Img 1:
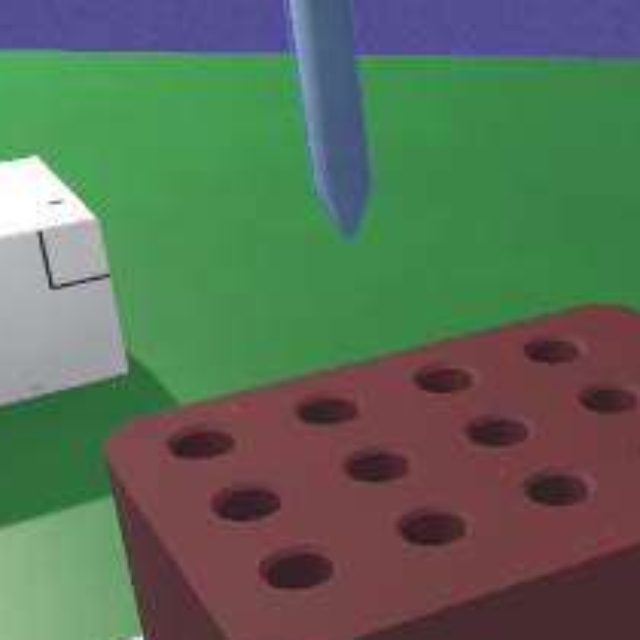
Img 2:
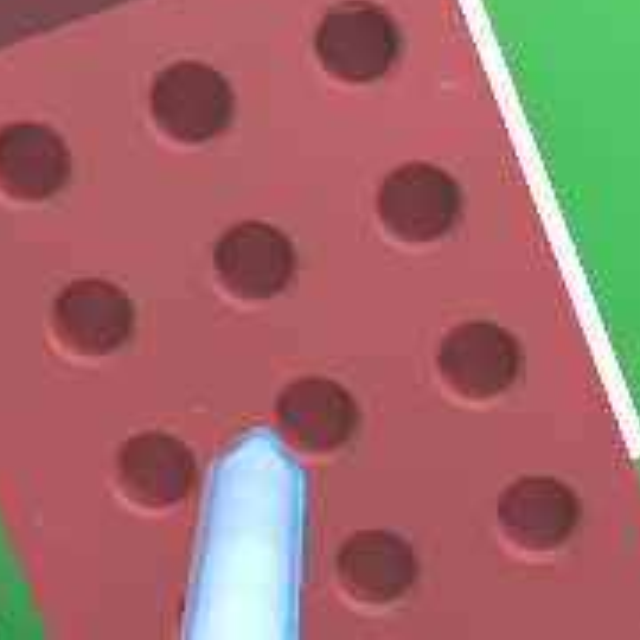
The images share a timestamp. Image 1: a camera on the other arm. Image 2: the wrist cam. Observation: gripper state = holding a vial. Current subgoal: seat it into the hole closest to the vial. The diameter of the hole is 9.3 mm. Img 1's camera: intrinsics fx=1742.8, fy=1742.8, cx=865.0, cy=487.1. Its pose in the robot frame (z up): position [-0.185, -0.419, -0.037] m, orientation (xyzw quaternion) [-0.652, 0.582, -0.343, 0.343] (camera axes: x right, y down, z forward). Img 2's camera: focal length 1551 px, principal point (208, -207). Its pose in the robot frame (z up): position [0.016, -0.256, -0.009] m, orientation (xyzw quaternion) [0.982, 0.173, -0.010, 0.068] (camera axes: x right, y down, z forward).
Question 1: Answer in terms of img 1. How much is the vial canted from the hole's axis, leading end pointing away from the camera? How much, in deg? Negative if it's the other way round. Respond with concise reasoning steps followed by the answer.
If it were straight, the vial would be seen about 66° from end-on
It's seen about 64° from end-on
Its tail end leans 66 - 64 = 2° toward the camera, so its leading end points away from the camera
Final answer: 2

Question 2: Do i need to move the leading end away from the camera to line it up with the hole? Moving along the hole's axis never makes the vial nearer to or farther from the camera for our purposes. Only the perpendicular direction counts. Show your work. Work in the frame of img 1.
Img 1: leading end at (349, 235), hole at (379, 463)
Img 2: leading end at (259, 438), hole at (252, 266)
Let g be the gap along the axis, d the offset away from img 1's camera, and s the offset to the right in img 1
s ≈ -0.5 mm
In img 1 it looks 33.1 mm out along the axis: 0.86 g + 0.51 d = 33.1
In img 2 it looks 1.2 mm across the axis (right is positive): 1.0 d + 0.06 s = 1.2
Solving: g = 37.8 mm, d = 1.2 mm
Final answer: No
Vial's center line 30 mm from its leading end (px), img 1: (322, 34)
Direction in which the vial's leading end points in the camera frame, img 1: [-0.05, 0.82, 0.57]
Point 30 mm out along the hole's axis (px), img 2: (247, 399)
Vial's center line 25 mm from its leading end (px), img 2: (241, 611)
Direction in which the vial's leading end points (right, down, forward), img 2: [0.09, -0.12, 0.99]
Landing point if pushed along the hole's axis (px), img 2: (263, 262)
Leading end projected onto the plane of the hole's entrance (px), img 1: (375, 459)

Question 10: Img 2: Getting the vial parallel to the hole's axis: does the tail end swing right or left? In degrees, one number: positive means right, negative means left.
3

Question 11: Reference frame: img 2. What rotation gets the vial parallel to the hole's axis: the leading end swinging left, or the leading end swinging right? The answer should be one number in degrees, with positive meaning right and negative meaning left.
-3
